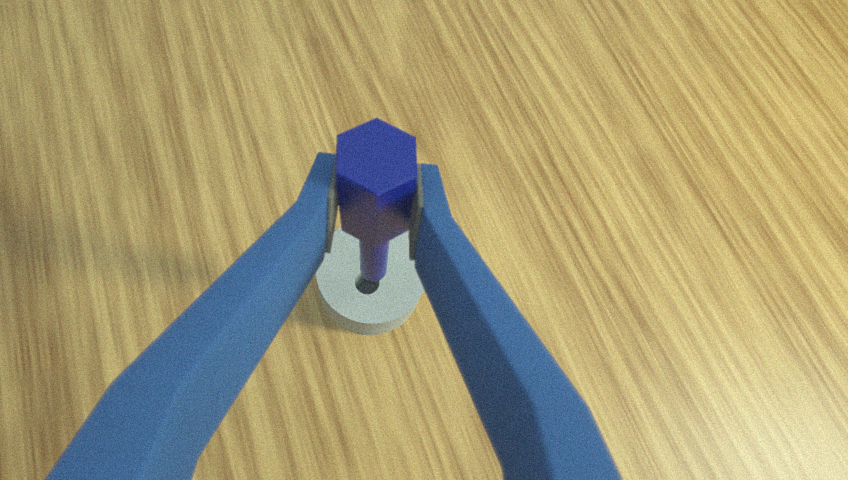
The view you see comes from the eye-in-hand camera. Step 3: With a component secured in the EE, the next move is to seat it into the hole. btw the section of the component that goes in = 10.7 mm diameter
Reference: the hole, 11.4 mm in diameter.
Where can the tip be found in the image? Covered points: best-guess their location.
(373, 270)
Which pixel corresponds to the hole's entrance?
(367, 282)
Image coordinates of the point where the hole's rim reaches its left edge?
(354, 280)
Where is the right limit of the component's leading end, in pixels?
(382, 271)
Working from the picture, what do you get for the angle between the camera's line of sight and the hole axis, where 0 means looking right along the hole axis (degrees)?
18°
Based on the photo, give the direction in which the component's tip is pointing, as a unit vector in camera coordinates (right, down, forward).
[-0.10, 0.40, 0.91]
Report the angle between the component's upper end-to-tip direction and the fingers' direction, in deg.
62°
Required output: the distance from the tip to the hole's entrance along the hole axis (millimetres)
29 mm
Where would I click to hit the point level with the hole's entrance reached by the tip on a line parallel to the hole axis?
(370, 291)
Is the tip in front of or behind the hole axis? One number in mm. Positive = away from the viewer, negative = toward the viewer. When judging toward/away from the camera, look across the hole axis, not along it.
-4
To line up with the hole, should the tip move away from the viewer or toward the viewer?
away
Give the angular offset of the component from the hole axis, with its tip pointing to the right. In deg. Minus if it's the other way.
3
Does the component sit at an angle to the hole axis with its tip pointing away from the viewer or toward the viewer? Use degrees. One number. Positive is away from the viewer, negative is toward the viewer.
-1
